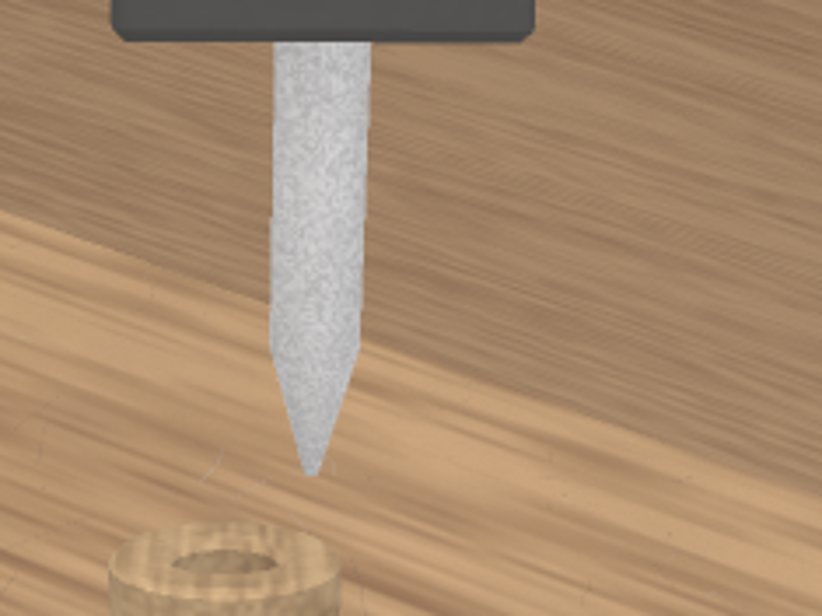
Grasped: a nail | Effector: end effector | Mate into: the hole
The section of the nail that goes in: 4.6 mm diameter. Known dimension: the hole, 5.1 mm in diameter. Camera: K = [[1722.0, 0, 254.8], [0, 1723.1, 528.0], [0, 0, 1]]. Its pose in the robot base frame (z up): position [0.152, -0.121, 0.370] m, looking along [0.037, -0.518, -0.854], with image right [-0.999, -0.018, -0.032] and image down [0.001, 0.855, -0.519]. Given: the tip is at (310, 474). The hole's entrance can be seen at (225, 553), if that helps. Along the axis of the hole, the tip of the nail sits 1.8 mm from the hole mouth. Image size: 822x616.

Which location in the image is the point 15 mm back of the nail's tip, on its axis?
(319, 185)
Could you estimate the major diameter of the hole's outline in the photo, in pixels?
106
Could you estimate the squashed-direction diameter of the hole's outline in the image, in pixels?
32
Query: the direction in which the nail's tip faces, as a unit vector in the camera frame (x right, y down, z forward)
[-0.02, 0.93, 0.37]
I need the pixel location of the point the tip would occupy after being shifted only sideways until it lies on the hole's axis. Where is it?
(225, 518)
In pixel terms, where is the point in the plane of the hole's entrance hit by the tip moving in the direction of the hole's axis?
(310, 507)
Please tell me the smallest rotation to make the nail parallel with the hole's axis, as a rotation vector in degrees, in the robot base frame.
[5, 0, 1]
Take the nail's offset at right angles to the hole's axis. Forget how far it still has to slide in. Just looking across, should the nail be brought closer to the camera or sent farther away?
closer
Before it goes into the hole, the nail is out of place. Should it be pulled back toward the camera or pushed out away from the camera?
Pulled back
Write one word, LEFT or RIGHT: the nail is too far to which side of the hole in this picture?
RIGHT
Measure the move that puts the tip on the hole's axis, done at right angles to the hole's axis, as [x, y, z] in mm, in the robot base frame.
[4.1, 6.0, 5.5]
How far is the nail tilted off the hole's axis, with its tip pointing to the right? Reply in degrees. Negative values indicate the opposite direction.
-1
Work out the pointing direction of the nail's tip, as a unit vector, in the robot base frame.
[0.03, 0.60, -0.80]
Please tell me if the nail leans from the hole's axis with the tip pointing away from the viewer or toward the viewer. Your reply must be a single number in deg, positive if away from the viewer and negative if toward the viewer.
5
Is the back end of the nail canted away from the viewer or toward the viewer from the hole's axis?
toward
